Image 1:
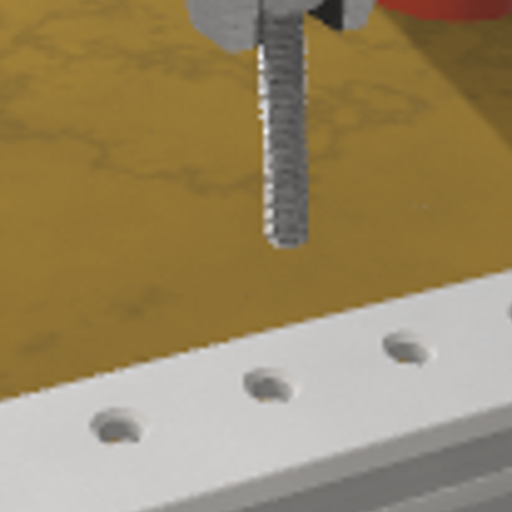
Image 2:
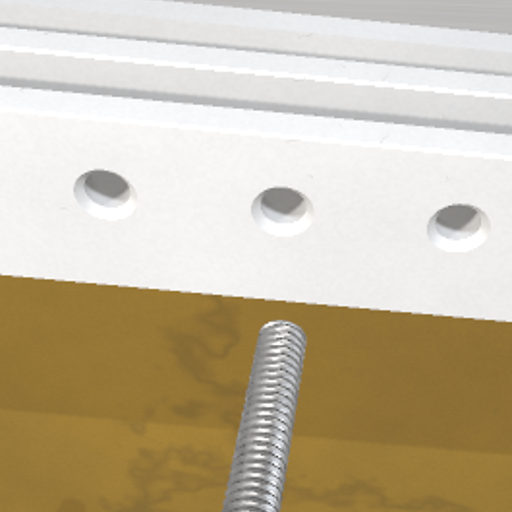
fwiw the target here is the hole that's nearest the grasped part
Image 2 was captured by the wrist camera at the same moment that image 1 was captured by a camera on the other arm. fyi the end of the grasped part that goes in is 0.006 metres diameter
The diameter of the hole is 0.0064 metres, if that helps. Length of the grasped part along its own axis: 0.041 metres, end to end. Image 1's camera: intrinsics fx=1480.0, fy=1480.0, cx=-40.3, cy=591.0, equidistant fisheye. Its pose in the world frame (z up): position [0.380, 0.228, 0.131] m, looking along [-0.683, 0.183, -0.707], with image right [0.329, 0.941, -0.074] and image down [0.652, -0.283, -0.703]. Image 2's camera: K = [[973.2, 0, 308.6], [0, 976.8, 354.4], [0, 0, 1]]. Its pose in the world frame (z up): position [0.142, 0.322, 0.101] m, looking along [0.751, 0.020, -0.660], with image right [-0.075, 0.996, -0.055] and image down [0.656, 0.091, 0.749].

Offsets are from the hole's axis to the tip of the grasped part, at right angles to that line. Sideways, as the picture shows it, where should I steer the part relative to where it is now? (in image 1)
Further left
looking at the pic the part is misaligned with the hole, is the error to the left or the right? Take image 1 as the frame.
to the right
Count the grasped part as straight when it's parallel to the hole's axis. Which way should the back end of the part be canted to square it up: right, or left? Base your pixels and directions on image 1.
It should be canted right.
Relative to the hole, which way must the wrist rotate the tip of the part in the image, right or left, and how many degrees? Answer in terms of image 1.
Left, 4.2 degrees
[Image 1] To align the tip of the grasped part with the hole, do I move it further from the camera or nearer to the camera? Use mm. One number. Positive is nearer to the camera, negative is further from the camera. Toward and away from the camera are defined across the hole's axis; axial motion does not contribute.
2
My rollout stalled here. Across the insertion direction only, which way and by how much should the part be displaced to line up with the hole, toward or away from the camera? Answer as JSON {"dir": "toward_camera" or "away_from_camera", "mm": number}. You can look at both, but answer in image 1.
{"dir": "toward_camera", "mm": 2}
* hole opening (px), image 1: [271, 384]
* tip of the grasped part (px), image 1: [287, 238]
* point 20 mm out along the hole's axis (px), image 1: [279, 270]
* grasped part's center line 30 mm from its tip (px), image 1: [281, 39]
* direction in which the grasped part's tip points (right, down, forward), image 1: [0.14, 0.72, 0.68]
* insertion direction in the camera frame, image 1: [0.07, 0.70, 0.71]
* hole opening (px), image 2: [282, 212]
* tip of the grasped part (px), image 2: [282, 336]
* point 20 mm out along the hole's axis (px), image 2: [271, 317]
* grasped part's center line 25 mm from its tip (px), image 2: [252, 507]
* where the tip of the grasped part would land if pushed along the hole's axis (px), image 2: [295, 205]
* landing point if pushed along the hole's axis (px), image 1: [277, 377]
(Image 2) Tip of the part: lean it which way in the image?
Left
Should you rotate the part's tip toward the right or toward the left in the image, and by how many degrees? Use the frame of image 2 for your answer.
Toward the left, 3.3°
